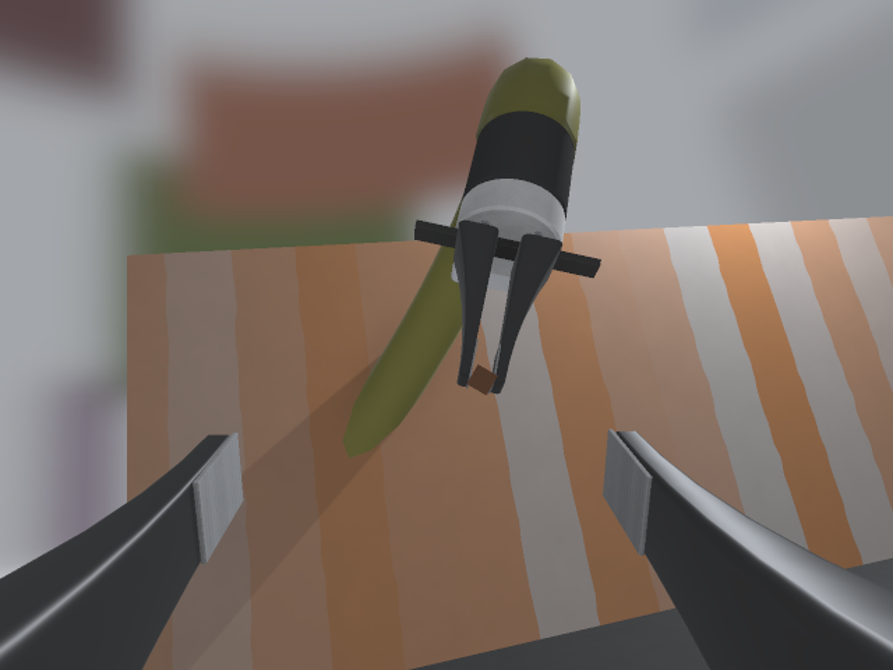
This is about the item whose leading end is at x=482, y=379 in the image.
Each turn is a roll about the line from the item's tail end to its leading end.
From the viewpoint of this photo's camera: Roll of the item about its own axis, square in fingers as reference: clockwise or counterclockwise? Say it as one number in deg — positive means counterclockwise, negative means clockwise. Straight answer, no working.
-18

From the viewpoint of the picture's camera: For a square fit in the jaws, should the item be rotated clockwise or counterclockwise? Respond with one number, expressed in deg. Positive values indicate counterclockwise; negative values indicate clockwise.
18
